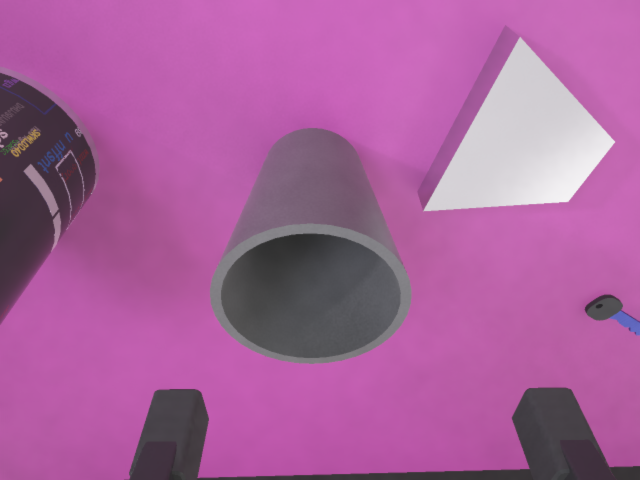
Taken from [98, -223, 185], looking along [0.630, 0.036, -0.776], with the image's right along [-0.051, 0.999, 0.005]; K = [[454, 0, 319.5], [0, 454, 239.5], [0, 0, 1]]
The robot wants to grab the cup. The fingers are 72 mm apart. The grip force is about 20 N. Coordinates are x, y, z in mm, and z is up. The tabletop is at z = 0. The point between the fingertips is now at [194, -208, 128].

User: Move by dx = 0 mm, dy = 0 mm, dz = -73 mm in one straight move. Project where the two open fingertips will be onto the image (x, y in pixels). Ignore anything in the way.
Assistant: [244, 217] and [447, 217]

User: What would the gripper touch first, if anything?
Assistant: The cup

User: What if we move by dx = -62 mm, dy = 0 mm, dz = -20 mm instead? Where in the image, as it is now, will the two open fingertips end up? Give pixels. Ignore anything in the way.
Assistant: [189, 111] and [591, 110]

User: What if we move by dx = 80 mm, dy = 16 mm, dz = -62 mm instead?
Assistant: [288, 375] and [448, 374]

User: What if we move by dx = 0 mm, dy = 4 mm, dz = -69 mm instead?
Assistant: [253, 224] and [459, 223]

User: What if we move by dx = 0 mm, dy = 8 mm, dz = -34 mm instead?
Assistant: [255, 299] and [504, 298]

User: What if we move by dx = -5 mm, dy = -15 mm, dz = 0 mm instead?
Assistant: [135, 390] and [457, 389]

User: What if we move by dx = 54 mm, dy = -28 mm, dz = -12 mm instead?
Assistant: [144, 460] and [367, 459]

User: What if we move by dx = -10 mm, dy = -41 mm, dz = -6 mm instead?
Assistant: [24, 349] and [344, 348]

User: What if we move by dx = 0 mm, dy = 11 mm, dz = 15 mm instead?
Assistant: [244, 470] and [591, 468]
